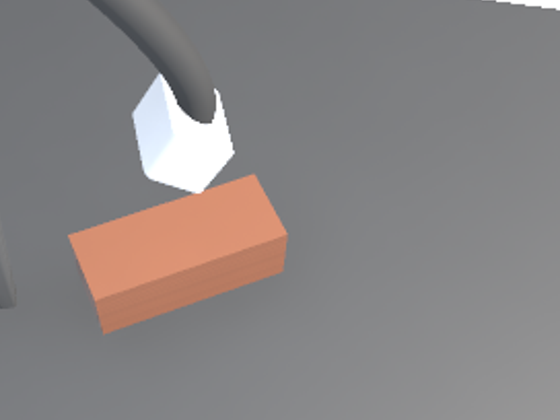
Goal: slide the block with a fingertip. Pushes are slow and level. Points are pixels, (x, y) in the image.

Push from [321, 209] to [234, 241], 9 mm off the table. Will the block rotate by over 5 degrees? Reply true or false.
false
